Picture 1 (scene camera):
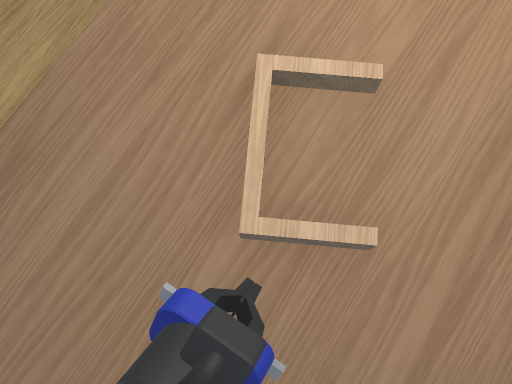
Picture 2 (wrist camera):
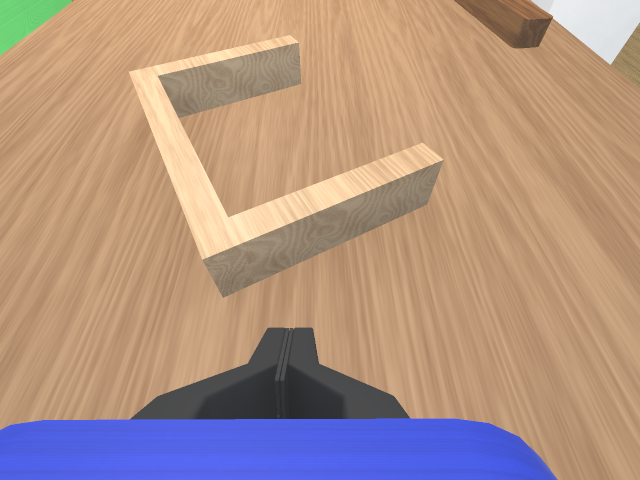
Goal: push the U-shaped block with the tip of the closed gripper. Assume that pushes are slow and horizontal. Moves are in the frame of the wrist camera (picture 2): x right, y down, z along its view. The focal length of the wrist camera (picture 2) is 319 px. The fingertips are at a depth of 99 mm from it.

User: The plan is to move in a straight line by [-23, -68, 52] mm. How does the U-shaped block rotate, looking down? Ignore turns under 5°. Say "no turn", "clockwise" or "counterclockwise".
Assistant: no turn

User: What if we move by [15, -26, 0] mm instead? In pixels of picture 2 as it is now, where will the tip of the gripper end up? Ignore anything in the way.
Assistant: [340, 276]

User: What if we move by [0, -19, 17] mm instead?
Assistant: [295, 290]

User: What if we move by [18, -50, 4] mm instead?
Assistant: [348, 203]

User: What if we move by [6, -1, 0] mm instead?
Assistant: [309, 356]

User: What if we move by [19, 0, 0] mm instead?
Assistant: [352, 361]

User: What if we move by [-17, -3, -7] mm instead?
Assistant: [232, 360]
